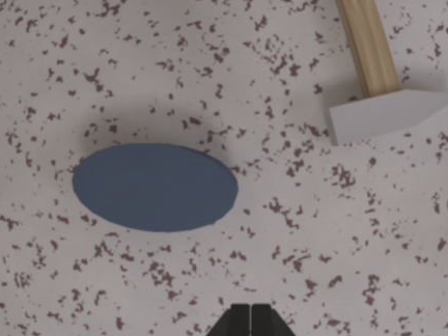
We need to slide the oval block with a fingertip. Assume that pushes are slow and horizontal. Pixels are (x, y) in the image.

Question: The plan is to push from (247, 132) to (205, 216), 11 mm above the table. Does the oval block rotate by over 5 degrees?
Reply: Yes
